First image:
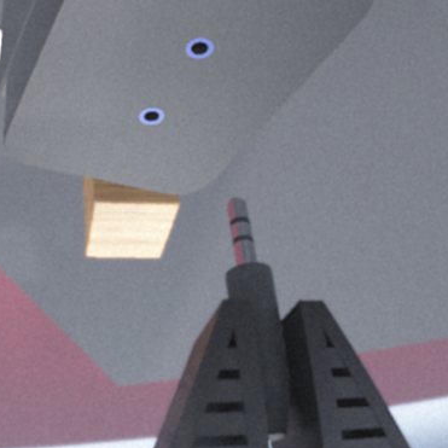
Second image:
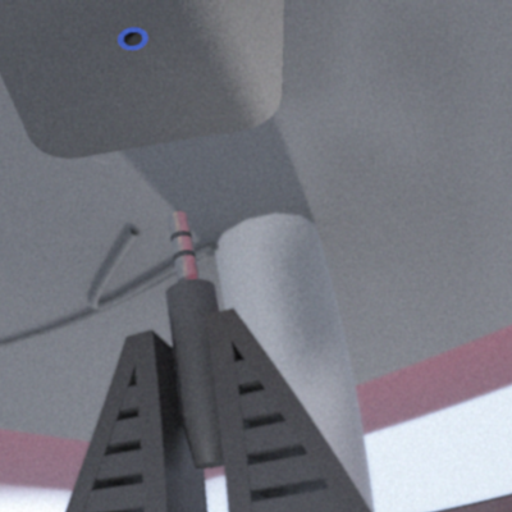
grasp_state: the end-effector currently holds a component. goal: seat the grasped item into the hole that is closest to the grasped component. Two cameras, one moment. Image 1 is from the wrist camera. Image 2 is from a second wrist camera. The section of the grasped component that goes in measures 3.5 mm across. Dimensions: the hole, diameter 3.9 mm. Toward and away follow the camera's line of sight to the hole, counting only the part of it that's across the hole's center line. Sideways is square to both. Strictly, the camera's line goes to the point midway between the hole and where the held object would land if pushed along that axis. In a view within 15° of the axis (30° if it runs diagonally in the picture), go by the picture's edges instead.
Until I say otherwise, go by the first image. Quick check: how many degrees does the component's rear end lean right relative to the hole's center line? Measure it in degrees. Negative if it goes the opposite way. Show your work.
Leading end at [235, 201]
30 mm back along its center line: [262, 368]
If it were straight, that would be at [262, 368]
The difference has a component of 0.0 px right
At about 6.48 px/mm, that's 0.0 / 6.48 = 0.0 mm
Its rear end leans asin(0.0 / 30) = 0° that way
Answer: 0
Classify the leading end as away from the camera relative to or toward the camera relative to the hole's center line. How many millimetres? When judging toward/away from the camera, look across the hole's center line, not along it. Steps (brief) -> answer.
The first image: leading end at [235, 201], hole at [199, 48]
The second image: leading end at [177, 214], hole at [132, 38]
Let g be the gap along the axis, d the offset away from the first image's camera, and s the offset to the right in the first image
s ≈ 0.4 mm
In the first image it looks 26.8 mm out along the axis: 0.67 g + 0.74 d = 26.8
In the second image it looks 29.1 mm out along the axis: 0.66 g - 0.59 d + 0.46 s = 29.1
Solving: g = 42.1 mm, d = -1.9 mm
Answer: Toward, 1.9 mm
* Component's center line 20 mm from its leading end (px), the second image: [195, 326]
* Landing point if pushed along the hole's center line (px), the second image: [139, 44]
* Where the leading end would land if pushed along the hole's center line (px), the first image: [199, 41]
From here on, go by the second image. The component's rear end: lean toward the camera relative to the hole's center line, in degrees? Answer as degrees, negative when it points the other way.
0
